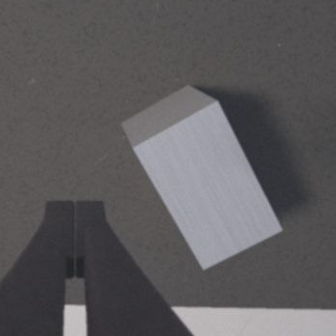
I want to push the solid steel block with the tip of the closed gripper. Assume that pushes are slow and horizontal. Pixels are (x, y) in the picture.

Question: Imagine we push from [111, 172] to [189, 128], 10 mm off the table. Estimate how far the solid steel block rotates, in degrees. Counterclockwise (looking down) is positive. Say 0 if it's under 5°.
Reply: -49

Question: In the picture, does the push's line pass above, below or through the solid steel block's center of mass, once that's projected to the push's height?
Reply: Above it

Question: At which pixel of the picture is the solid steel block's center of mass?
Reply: [195, 172]
